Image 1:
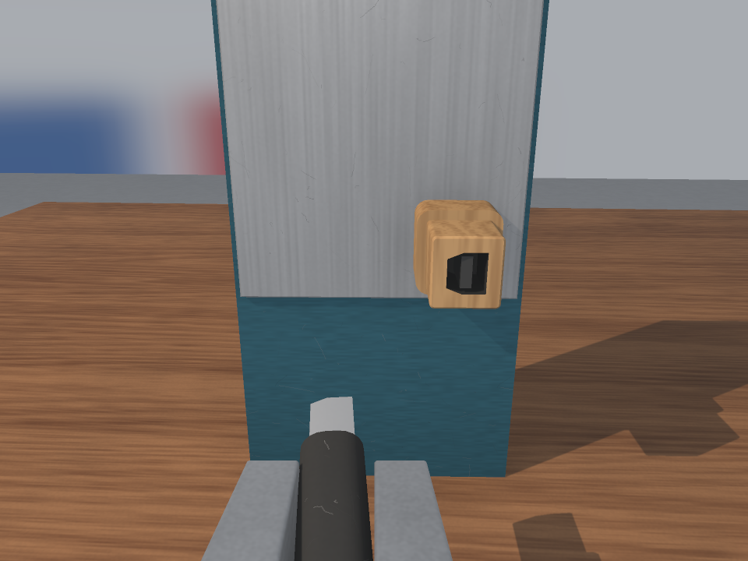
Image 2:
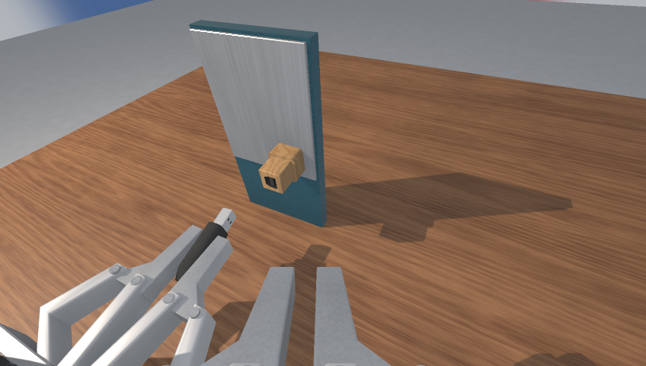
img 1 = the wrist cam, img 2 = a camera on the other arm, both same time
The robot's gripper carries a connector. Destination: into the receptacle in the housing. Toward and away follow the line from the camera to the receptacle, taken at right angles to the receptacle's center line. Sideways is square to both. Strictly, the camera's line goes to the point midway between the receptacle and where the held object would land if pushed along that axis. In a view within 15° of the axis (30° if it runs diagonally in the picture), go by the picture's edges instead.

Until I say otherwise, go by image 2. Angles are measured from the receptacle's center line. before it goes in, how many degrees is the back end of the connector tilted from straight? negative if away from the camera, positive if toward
-2°

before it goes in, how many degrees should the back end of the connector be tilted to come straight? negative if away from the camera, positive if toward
+2°

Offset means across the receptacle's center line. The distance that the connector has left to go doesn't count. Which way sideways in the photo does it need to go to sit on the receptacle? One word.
right

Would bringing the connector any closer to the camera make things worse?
No

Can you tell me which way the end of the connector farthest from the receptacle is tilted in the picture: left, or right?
Right
